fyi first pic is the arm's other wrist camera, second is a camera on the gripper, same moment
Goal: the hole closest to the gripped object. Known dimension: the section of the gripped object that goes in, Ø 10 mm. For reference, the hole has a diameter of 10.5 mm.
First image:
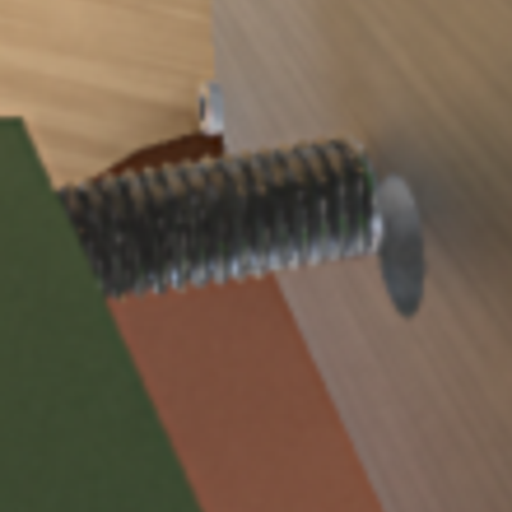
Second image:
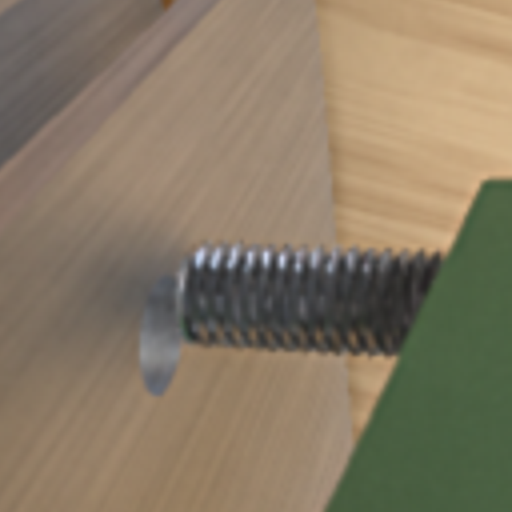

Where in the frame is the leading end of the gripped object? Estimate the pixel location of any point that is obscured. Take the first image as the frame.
[358, 194]
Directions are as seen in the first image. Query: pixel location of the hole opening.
[399, 246]
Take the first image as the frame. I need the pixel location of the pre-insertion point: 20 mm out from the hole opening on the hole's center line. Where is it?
[133, 259]
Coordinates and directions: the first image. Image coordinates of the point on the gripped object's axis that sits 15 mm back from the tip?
[177, 226]
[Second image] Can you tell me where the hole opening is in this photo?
[162, 334]
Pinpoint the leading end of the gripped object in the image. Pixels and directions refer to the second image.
[197, 293]
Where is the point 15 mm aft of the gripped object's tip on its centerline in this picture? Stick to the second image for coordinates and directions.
[348, 300]
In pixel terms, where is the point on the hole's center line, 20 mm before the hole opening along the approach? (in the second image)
[386, 339]
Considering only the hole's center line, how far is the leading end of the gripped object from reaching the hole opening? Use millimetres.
0.8 mm
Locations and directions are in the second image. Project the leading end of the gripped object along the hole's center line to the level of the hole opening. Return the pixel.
[189, 293]
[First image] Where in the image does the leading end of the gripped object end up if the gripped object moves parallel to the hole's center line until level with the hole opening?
[368, 194]
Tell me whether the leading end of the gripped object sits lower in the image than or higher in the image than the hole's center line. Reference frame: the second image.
higher
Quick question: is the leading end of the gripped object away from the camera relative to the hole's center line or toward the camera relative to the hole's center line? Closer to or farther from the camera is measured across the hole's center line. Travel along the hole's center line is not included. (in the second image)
away
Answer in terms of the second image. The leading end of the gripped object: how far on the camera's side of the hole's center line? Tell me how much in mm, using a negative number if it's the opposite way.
-6.2
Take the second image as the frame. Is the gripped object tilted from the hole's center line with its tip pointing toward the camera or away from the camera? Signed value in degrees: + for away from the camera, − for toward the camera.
8
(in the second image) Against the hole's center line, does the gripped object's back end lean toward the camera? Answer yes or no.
yes
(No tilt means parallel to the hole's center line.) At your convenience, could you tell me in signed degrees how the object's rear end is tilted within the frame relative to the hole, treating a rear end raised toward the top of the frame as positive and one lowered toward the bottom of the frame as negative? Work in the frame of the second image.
-2°
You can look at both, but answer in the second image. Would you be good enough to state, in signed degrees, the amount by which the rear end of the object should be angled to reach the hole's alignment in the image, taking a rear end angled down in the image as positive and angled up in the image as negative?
-2°
